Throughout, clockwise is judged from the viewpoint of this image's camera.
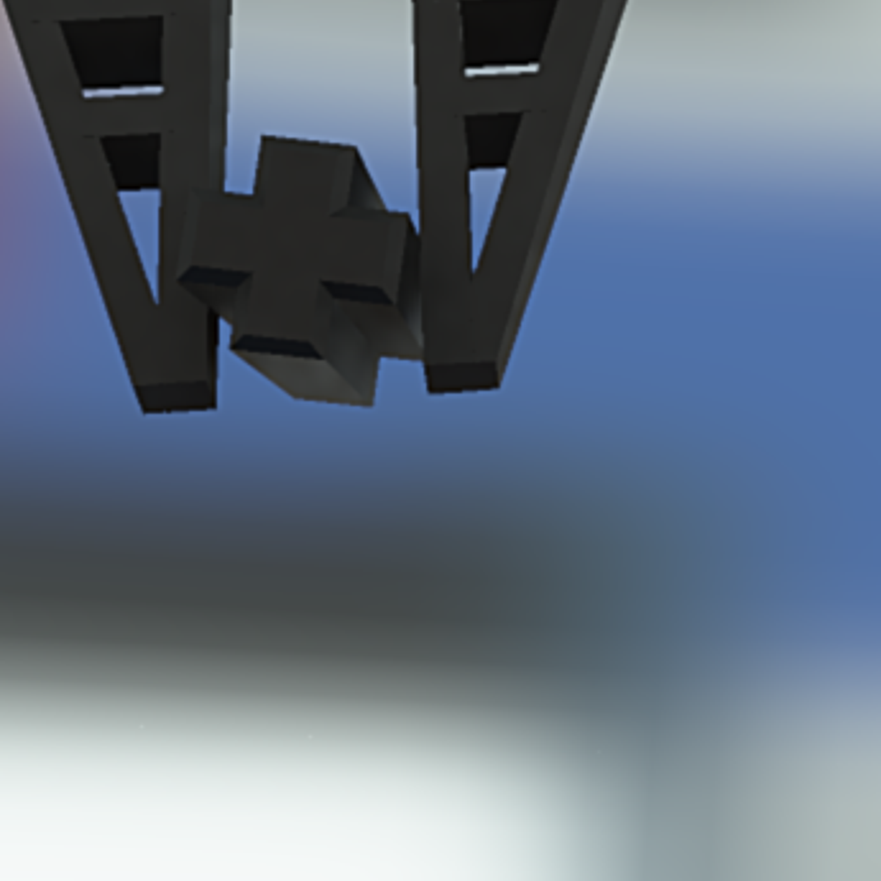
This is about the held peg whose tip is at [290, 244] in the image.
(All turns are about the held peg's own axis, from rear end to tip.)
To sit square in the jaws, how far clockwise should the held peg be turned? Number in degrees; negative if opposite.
-10
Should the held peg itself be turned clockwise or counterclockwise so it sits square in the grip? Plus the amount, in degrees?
counterclockwise, 10°
